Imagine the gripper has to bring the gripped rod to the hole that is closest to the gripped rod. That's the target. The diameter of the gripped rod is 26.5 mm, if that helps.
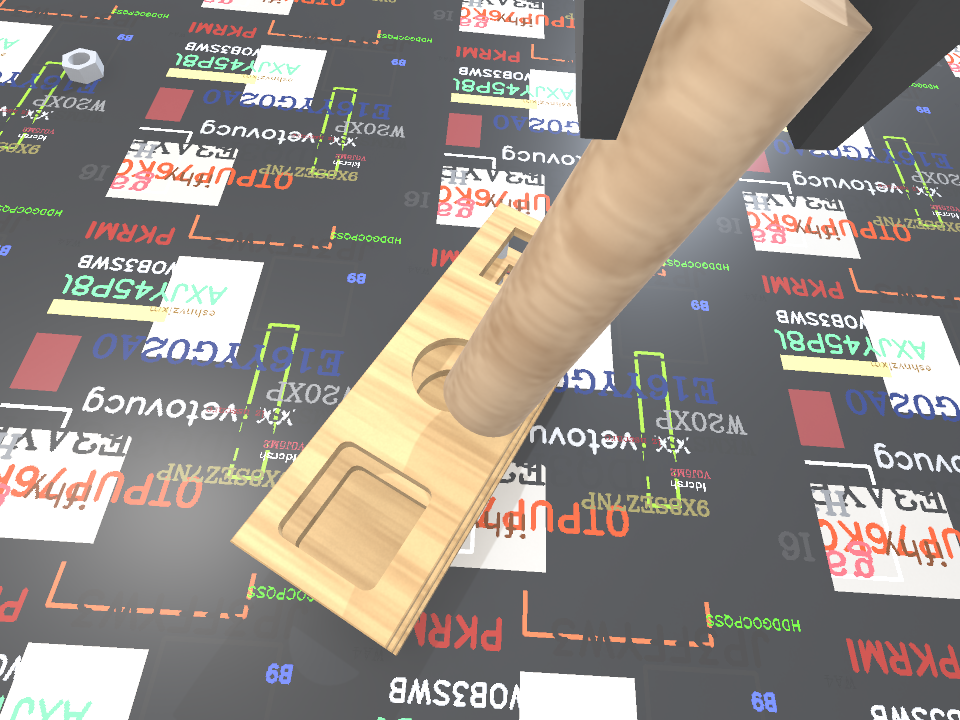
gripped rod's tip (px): (484,397)
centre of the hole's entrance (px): (453,373)
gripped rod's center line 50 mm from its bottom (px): (564,290)
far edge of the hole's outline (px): (457,338)
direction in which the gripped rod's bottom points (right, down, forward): [-0.37, 0.56, 0.74]
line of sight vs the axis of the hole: 28 degrees
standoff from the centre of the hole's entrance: 6.5 mm
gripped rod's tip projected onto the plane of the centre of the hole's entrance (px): (483,406)
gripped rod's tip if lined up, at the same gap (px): (454,363)
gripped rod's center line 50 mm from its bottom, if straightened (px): (499,302)
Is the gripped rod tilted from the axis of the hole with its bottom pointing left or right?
left
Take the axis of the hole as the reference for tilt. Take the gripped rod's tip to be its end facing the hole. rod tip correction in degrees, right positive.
18
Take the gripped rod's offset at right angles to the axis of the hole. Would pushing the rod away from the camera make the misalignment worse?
No
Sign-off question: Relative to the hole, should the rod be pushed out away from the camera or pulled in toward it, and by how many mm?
Out away from the camera, 10.6 mm
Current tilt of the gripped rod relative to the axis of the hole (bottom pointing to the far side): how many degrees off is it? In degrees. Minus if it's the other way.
-9
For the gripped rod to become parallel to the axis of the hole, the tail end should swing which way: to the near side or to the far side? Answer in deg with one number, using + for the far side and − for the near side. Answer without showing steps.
-9
